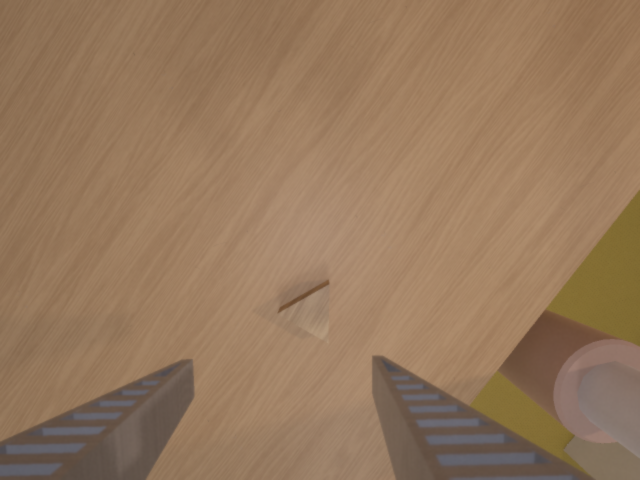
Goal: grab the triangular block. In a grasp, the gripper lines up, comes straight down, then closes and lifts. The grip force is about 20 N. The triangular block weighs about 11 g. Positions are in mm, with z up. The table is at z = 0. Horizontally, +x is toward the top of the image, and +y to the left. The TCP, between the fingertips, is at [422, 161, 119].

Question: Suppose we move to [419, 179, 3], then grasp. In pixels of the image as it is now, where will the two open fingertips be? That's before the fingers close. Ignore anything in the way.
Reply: [232, 303] and [323, 302]

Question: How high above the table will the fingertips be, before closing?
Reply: 3 mm

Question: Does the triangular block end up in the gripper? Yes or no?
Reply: No

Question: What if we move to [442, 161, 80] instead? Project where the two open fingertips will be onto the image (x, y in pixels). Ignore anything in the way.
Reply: [222, 303] and [358, 301]

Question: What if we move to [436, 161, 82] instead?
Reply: [221, 315] and [359, 313]
